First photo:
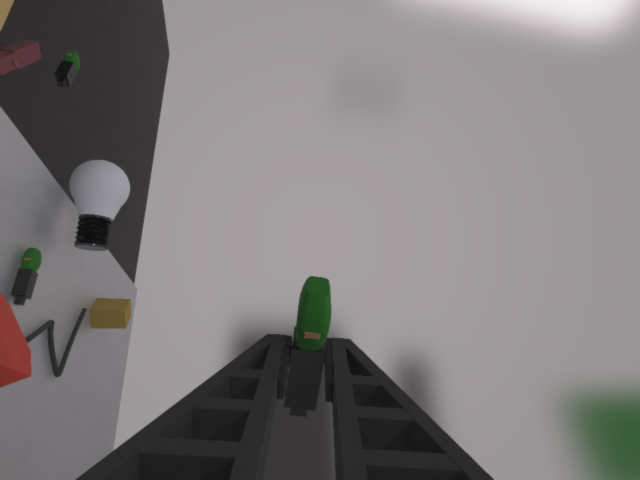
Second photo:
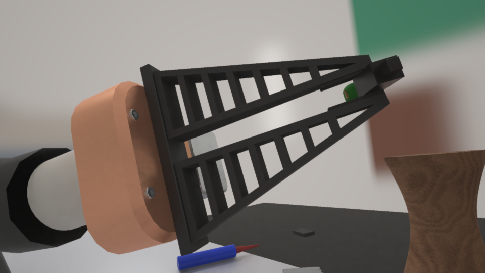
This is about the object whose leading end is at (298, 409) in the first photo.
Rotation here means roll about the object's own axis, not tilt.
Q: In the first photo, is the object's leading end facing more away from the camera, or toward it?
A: away
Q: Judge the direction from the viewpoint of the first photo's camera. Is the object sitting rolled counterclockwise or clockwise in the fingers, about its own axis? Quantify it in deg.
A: 0.3 degrees counterclockwise
